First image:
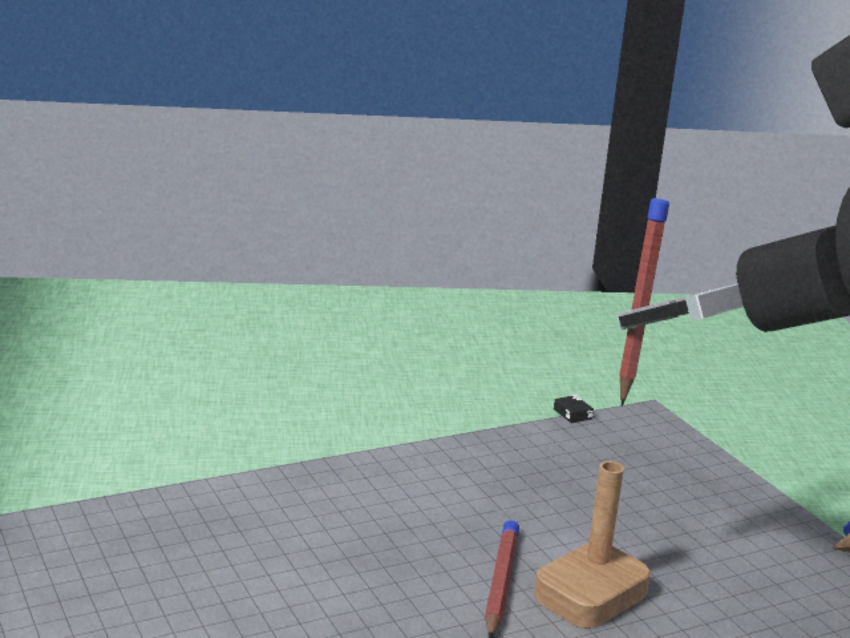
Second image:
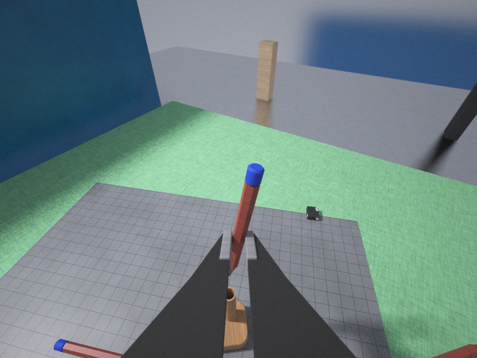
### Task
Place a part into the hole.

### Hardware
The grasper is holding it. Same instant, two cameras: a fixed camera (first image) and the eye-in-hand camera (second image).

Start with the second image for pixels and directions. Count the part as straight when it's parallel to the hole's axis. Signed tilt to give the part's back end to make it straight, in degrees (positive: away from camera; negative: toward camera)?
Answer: -4°

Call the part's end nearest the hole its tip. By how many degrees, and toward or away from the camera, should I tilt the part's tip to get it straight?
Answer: 4 degrees, away from the camera.

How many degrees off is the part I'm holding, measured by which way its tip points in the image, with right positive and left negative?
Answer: -10°

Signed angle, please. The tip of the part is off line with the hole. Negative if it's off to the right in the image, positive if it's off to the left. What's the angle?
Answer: 10°

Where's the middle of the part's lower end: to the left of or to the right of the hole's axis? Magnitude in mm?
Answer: right, 1.0 mm

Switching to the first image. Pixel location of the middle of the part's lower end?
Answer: [621, 406]

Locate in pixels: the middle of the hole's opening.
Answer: [611, 467]

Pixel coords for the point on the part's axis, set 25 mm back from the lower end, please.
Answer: [631, 353]

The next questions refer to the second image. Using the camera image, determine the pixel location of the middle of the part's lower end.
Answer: [229, 275]

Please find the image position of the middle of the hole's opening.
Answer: [229, 293]

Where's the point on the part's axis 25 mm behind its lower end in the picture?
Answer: [234, 254]

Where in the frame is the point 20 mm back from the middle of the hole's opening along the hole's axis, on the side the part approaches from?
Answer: [228, 282]

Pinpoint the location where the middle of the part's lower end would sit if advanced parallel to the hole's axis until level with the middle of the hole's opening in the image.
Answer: [230, 293]

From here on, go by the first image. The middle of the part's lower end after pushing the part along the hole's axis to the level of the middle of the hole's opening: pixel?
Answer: [612, 466]

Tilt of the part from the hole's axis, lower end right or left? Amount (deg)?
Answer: left, 2°
